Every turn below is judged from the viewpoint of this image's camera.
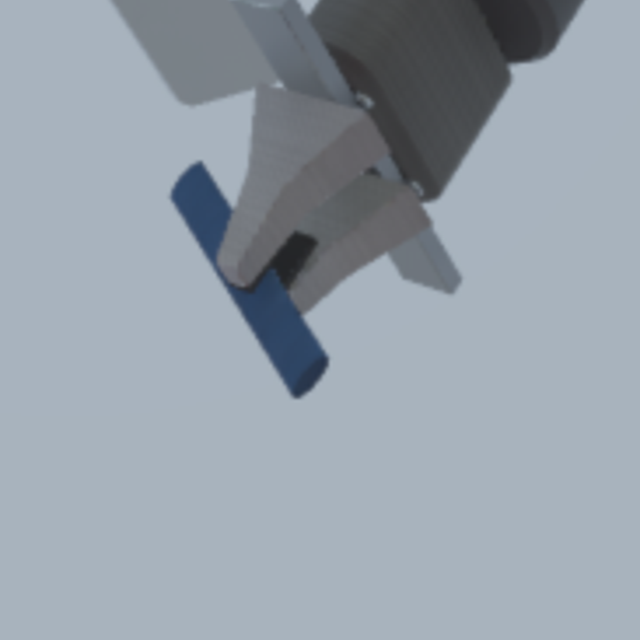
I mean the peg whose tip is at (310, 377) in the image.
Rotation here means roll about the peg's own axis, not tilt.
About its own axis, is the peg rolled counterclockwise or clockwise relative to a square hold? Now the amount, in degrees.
counterclockwise, 26°
